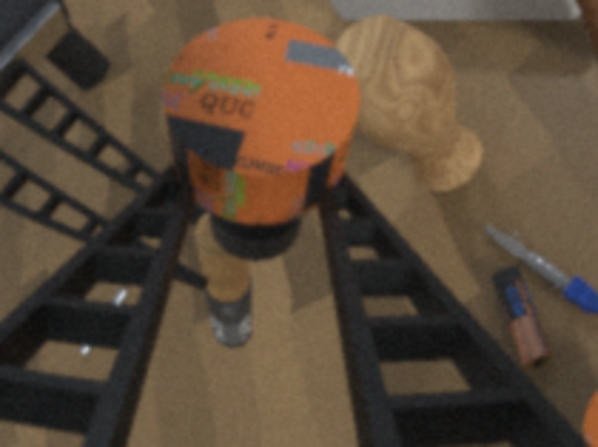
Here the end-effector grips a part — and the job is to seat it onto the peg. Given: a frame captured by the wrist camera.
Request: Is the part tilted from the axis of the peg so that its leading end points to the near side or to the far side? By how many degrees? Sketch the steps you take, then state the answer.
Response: If it were straight, the part would be seen about 23° from end-on
It's seen about 26° from end-on
Its tail end leans 26 - 23 = 3° to the far side, so its leading end points to the near side
So: Near side, 3°

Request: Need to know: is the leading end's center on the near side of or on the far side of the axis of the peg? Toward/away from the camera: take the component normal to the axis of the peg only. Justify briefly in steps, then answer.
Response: Leading end at [255, 220], peg at [221, 229]
Gap along the axis ≈ 12.2 mm
Pushed straight on, it lands at [255, 237]
Its miss has a component of 8.8 px to the near side
Scale that way ≈ 3.35 px/mm
Offset = 8.8 / 3.35 = 2.6 mm
So: Near side

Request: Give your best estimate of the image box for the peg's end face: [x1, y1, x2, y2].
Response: [202, 212, 241, 247]

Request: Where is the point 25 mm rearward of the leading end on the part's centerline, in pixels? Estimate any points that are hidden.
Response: [257, 171]

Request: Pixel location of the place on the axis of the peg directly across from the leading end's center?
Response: [219, 212]
